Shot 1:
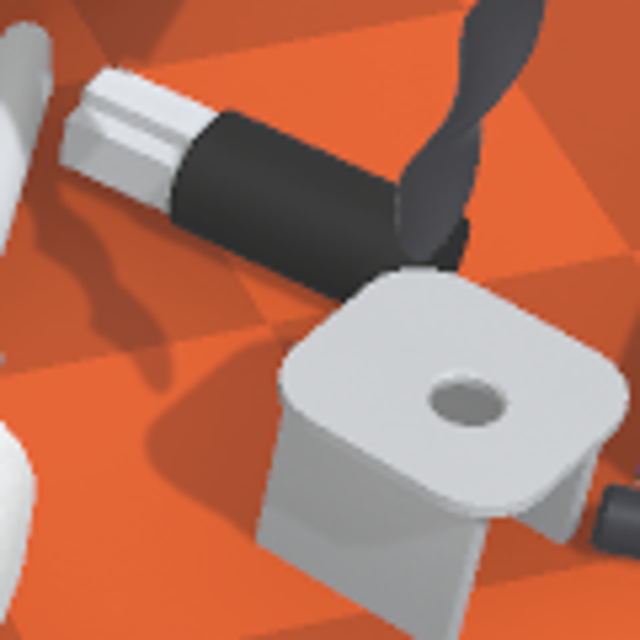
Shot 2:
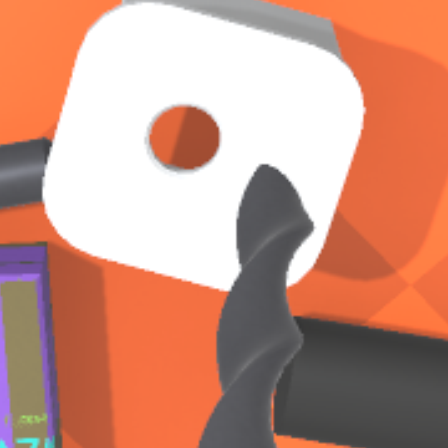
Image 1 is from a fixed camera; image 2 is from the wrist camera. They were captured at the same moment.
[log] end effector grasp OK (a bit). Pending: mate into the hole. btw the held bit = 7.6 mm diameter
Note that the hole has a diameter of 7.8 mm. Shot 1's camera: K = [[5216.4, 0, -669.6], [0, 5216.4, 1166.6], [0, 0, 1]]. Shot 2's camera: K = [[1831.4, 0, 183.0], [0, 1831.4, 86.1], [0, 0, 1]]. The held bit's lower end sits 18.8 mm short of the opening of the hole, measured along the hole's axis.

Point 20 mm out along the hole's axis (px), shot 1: (503, 254)
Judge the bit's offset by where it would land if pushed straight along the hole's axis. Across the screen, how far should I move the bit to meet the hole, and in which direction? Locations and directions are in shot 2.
9 mm to the left
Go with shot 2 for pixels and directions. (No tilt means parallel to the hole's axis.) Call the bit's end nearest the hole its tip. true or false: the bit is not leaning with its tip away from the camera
true
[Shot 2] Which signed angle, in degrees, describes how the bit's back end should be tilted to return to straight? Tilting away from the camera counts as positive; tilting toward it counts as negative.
-9°
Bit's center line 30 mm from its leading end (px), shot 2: (255, 371)
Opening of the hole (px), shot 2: (185, 141)
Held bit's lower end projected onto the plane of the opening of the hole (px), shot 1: (380, 375)
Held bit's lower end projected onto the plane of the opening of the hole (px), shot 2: (271, 133)
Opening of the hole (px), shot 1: (466, 398)
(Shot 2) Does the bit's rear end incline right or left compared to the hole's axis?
Left
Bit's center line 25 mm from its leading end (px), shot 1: (497, 38)
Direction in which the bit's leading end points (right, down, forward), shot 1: [-0.20, 0.69, 0.70]
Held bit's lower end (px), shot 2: (279, 194)
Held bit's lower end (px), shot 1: (412, 240)
